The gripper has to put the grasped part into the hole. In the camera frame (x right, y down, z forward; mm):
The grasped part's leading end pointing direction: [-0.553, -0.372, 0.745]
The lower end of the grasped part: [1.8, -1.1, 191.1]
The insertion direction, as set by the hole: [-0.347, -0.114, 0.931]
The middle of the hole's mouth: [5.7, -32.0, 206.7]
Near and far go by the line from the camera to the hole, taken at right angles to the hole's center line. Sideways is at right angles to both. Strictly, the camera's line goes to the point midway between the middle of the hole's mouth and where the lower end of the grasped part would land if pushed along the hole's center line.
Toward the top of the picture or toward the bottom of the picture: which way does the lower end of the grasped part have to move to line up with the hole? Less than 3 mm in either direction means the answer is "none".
up
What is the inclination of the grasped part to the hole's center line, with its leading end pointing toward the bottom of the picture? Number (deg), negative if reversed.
-15
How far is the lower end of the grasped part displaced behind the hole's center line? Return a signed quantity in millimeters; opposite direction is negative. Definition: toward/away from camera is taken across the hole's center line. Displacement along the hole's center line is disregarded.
-7.3
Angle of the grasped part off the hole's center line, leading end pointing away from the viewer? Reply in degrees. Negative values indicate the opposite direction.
-16
